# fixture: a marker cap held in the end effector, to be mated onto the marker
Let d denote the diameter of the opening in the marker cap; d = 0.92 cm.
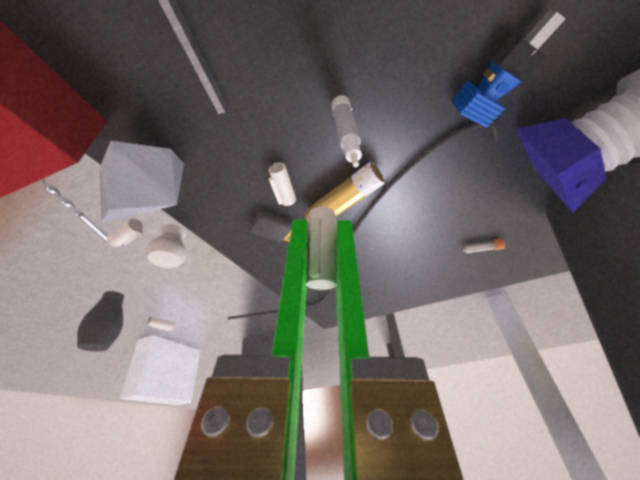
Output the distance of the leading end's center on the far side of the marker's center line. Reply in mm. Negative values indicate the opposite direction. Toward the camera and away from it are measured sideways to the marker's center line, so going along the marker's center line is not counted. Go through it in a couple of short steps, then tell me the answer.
Leading end at [322, 213], marker at [355, 164]
Gap along the axis ≈ 24.6 mm
Pushed straight on, it lands at [317, 176]
Its miss has a component of 3.8 px away from the camera
Scale that way ≈ 1.67 px/mm
Offset = 3.8 / 1.67 = 2.3 mm
Final answer: 2.3

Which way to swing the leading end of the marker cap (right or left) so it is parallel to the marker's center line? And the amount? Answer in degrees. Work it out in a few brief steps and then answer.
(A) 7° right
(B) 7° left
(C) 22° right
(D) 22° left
Leading end at [322, 213]
30 mm back along its center line: [321, 280]
If it were straight, that would be at [329, 274]
The difference has a component of 10.0 px left
At about 2.68 px/mm, that's 10.0 / 2.68 = 3.7 mm
Its back end leans asin(3.7 / 30) = 7° that way, so its leading end points right
Final answer: B

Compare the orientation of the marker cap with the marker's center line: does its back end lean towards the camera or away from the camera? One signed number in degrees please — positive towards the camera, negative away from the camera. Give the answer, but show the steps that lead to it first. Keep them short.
Leading end at [322, 213]
30 mm back along its center line: [321, 280]
If it were straight, that would be at [329, 274]
The difference has a component of 6.5 px away from the camera
At about 1.37 px/mm, that's 6.5 / 1.37 = 4.7 mm
Its back end leans asin(4.7 / 30) = 9° that way, so its leading end points towards the camera
Final answer: -9

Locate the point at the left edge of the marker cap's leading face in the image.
[309, 214]

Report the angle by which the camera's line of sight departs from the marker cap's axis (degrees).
58°

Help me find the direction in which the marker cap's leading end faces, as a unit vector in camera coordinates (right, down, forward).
[0.01, -0.89, 0.46]

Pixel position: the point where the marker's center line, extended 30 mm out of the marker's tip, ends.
[367, 211]

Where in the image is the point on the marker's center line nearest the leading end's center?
[365, 201]
